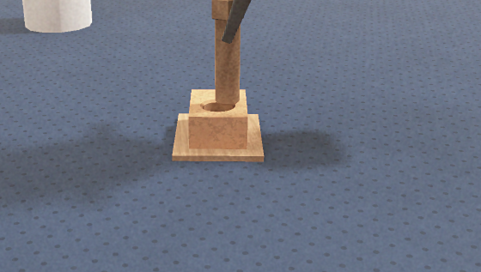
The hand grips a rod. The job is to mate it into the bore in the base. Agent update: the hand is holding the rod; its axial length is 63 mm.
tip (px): (227,102)
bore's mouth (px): (217,105)
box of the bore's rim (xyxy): [202, 100, 232, 110]
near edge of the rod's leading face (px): (227,105)
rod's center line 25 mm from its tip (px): (227,61)
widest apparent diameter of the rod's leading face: 19 px
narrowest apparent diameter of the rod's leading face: 6 px
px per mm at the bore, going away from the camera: 0.6
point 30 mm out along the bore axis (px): (218,56)
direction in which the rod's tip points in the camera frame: [0.02, 0.92, 0.40]
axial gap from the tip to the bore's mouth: 1.7 mm
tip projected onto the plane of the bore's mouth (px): (227,105)
